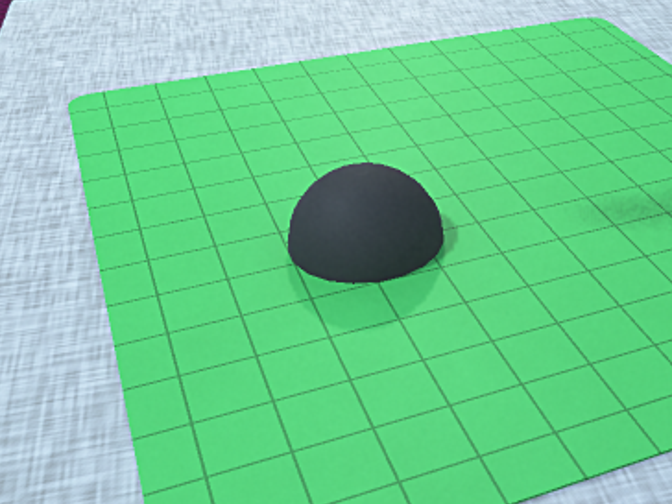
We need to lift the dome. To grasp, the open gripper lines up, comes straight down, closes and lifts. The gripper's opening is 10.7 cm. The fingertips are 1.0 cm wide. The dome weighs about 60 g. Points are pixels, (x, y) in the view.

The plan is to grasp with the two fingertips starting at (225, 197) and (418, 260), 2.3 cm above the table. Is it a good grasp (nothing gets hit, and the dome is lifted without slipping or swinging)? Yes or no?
No
